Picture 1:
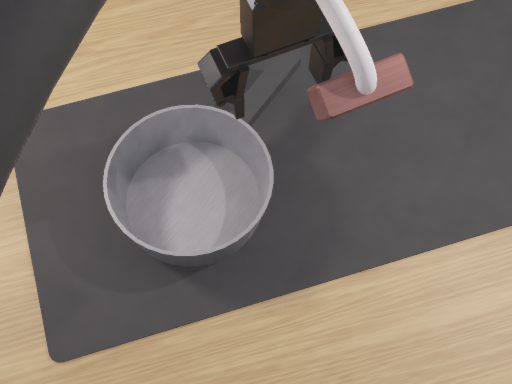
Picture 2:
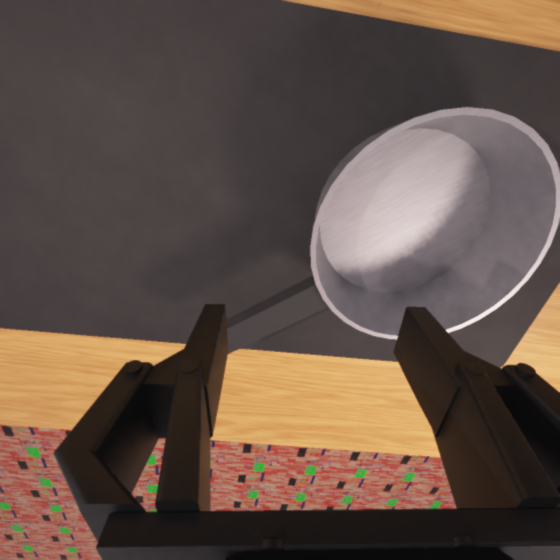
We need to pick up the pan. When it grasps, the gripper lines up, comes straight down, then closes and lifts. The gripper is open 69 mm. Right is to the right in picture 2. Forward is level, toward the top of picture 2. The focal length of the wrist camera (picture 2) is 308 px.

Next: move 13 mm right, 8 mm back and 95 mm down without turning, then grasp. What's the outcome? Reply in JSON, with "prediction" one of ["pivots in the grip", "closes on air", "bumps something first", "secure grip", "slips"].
{"prediction": "pivots in the grip"}

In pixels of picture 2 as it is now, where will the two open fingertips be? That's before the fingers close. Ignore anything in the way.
[264, 249] and [365, 251]

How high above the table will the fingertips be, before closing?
47 mm
